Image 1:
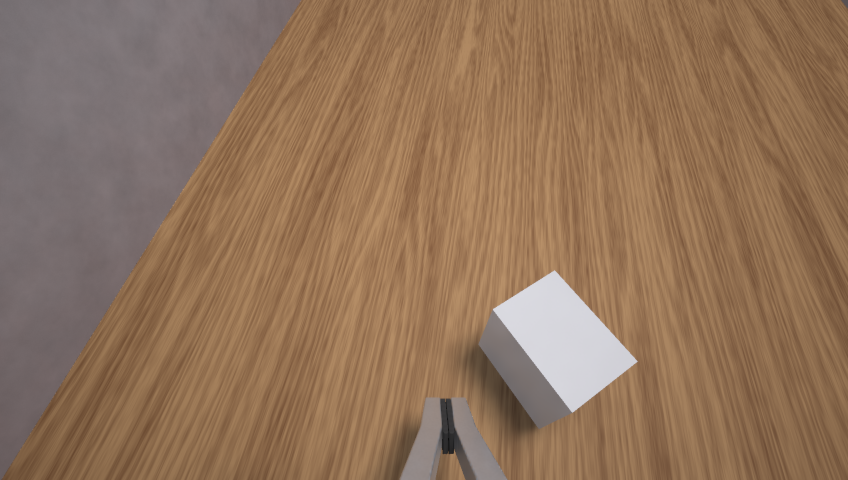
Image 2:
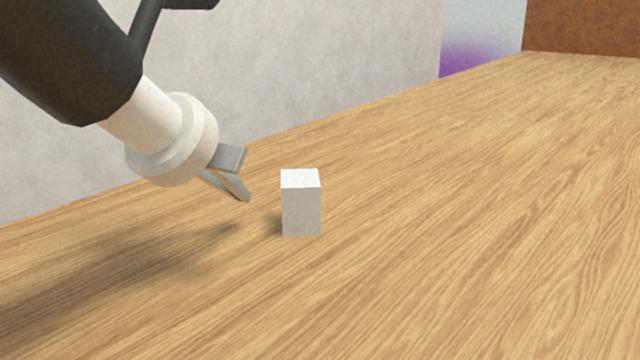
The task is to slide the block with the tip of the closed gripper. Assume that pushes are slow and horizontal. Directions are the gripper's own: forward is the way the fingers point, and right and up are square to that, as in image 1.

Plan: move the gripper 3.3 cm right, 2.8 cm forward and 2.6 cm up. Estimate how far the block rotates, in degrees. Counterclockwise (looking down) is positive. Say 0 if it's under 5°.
-21
